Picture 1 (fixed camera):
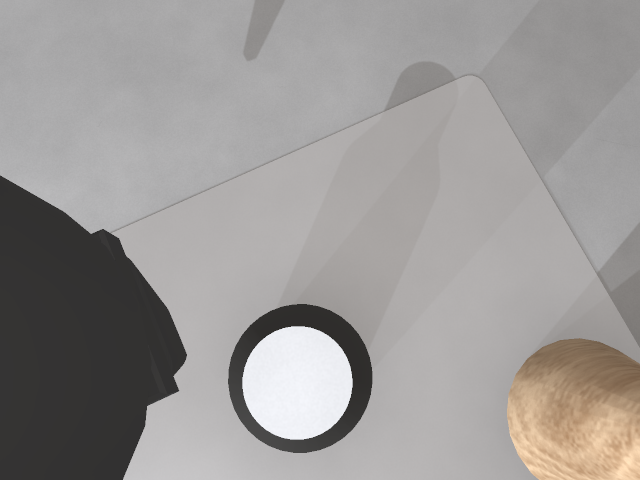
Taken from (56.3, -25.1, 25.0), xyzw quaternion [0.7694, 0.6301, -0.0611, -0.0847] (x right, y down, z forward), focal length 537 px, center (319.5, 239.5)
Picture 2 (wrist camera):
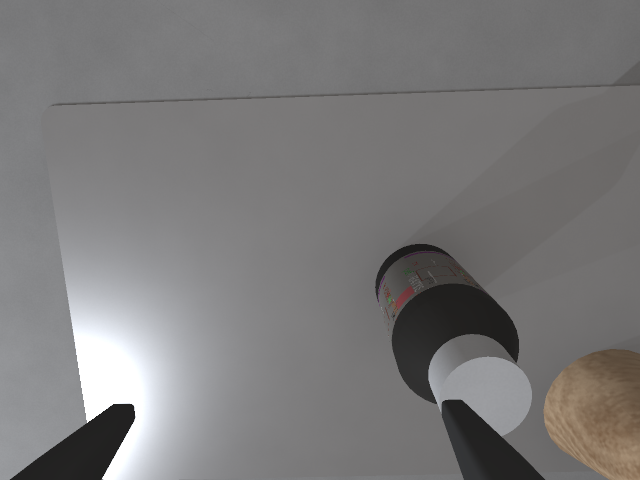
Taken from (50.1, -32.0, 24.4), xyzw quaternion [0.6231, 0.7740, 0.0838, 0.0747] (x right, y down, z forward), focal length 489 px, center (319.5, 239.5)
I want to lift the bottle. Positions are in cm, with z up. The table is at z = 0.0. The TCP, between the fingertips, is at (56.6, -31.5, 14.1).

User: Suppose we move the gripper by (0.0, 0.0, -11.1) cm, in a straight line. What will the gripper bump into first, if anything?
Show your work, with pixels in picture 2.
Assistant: Path of the gripper's tip: (287, 410) to (305, 273)
Height above the table: 14.1 cm to 3.0 cm
After 6.4 cm, a finger hits the bottle at (413, 315).
Answer: The bottle

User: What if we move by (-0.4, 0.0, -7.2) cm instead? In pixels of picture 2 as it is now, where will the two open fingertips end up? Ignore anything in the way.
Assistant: (209, 293) and (400, 290)

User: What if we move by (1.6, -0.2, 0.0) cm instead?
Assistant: (116, 467) and (413, 464)
